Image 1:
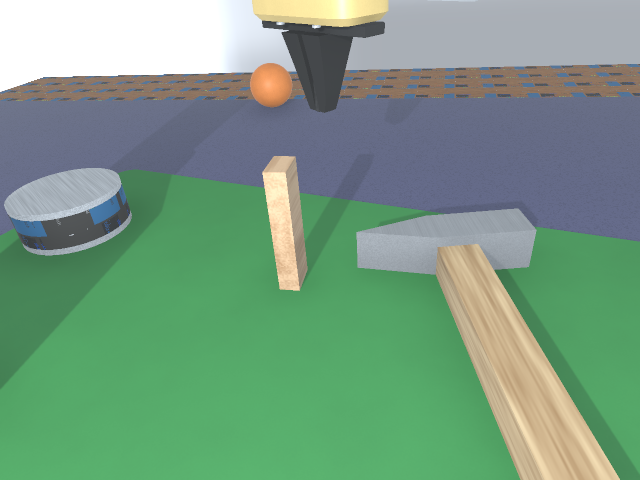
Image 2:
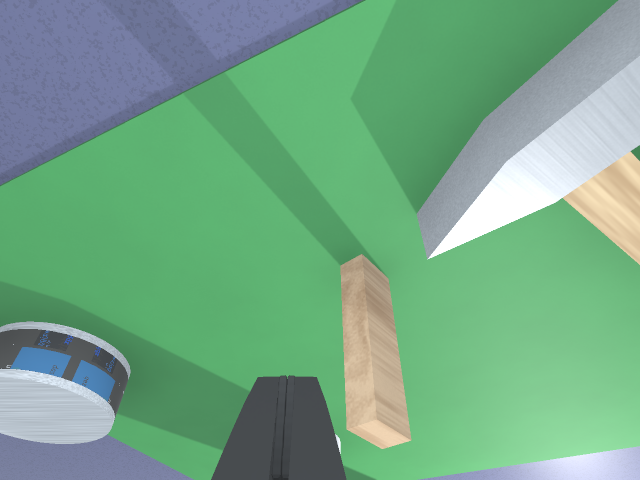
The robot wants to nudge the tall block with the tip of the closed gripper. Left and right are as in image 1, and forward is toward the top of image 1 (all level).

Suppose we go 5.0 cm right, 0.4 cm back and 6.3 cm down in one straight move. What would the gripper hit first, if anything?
Nothing
